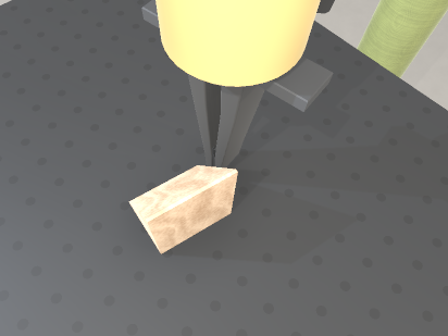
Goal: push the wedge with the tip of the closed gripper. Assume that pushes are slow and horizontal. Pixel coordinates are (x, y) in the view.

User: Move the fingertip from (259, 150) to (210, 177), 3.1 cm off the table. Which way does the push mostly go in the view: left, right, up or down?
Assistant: left

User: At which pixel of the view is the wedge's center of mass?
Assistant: (183, 203)

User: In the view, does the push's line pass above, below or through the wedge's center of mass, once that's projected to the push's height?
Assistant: Through it

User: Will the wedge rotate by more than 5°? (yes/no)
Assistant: no
